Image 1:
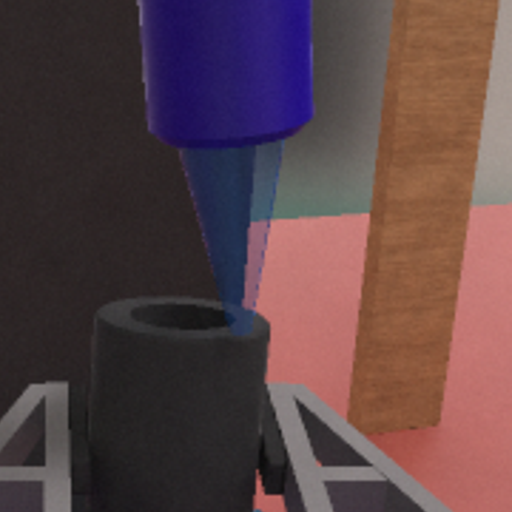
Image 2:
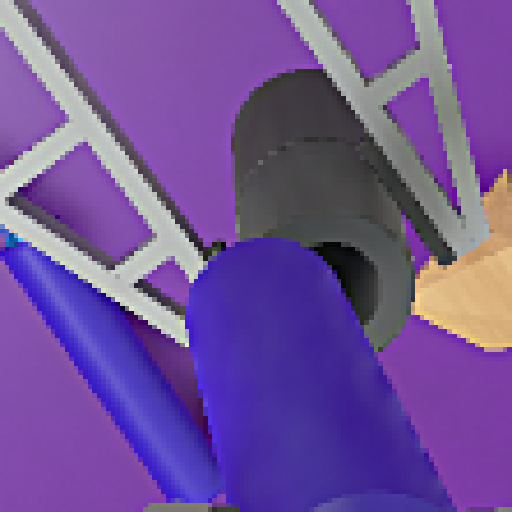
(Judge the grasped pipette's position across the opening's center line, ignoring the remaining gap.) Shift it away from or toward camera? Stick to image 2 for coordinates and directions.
Away

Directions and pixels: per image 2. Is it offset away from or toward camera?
Toward

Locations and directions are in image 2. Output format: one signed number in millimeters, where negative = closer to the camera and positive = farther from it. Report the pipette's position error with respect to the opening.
-4

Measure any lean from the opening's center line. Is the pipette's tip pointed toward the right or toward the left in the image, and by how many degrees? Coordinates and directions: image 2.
Toward the left, 4.6°

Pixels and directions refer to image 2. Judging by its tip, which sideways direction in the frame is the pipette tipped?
Left

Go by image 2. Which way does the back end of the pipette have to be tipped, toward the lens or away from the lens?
Away from the lens

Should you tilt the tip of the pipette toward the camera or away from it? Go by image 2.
toward

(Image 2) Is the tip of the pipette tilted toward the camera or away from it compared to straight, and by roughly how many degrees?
Away from the camera, 8.3°

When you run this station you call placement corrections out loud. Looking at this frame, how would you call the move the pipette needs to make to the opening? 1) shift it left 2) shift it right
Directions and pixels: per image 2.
2

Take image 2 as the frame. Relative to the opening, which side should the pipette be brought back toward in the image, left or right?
Right
